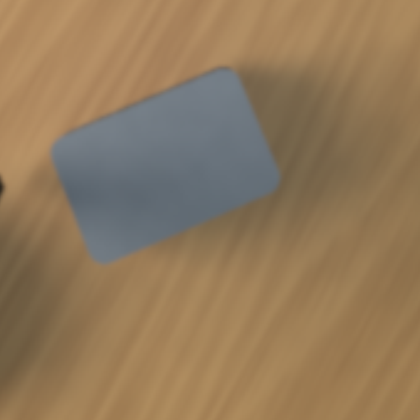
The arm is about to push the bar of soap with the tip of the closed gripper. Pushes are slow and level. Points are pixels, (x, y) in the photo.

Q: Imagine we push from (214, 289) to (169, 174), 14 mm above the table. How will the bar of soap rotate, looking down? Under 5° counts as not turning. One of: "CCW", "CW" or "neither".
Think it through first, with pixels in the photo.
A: In the photo, it goes mostly up.
The center of mass is at (166, 160).
The push's line passes through the center of mass.
Pushing up, through the center of mass, slides it with almost no turn.
Answer: neither
